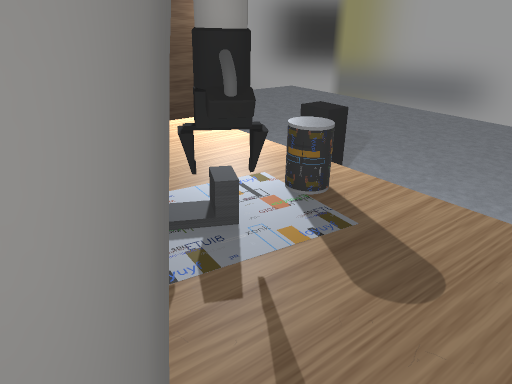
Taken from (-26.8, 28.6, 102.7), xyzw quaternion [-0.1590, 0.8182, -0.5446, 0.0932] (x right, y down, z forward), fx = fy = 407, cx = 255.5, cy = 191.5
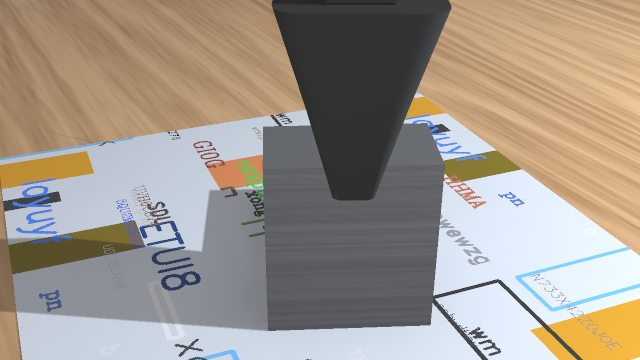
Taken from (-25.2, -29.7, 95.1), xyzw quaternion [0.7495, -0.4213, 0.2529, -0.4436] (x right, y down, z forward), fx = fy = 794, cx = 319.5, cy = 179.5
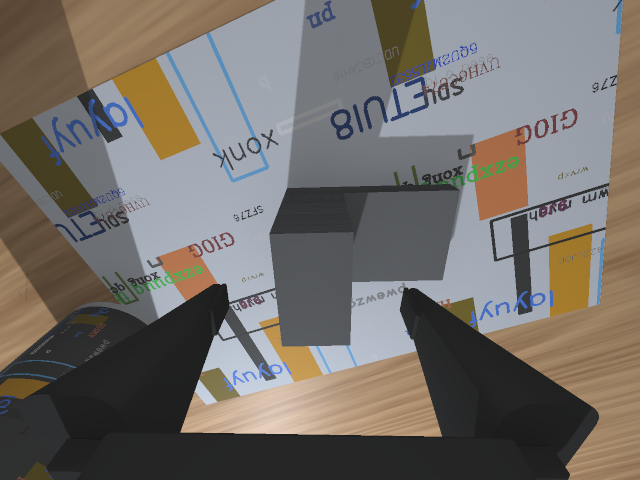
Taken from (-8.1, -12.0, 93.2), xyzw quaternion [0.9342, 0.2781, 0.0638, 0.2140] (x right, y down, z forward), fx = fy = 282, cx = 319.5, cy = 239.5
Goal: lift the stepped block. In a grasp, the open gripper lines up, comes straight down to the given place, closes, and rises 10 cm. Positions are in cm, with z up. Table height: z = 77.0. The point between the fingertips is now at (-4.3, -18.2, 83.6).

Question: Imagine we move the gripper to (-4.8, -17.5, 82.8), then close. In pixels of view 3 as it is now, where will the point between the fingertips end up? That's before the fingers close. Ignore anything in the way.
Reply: (313, 269)

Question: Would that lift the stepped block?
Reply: Yes
